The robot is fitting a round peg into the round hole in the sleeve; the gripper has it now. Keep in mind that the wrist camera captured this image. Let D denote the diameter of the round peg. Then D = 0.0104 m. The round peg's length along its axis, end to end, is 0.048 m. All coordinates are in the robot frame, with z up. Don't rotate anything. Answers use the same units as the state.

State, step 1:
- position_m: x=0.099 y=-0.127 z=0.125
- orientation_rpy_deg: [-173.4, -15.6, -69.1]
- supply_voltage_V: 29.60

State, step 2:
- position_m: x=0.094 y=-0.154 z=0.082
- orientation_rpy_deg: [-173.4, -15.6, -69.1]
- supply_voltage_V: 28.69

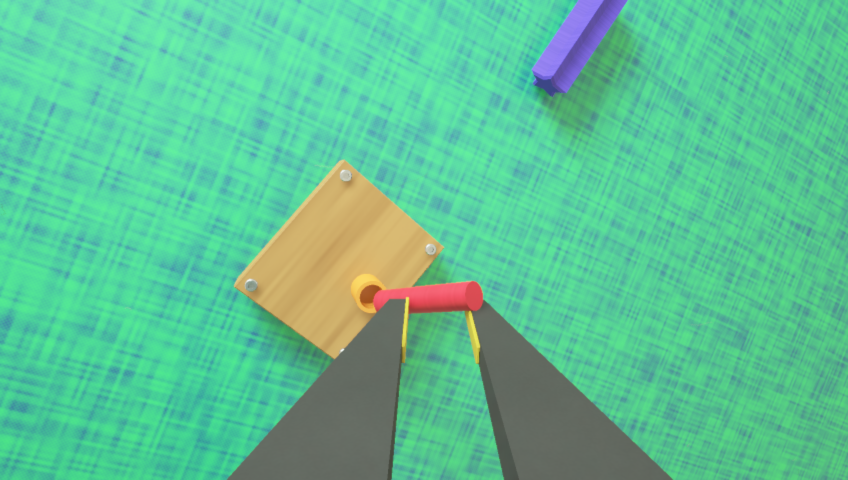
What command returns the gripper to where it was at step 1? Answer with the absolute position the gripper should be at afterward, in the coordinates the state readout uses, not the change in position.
x=0.099 y=-0.127 z=0.125

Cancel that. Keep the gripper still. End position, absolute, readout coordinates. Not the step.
x=0.094 y=-0.154 z=0.082
